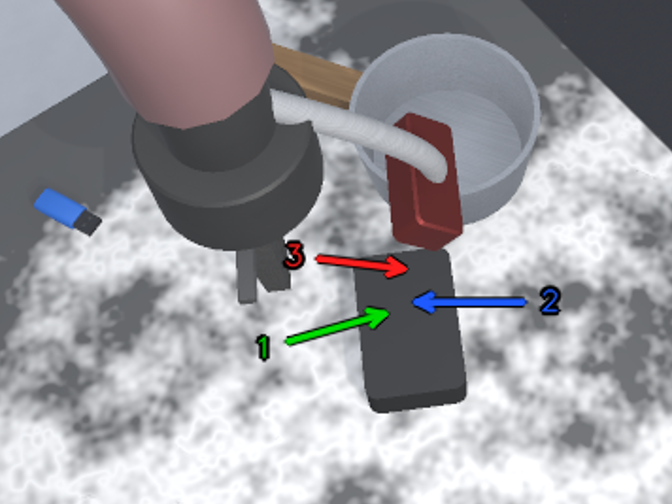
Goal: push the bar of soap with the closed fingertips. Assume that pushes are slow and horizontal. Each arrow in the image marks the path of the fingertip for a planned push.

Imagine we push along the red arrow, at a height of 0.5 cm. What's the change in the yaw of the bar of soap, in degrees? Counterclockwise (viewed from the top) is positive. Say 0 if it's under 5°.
-29
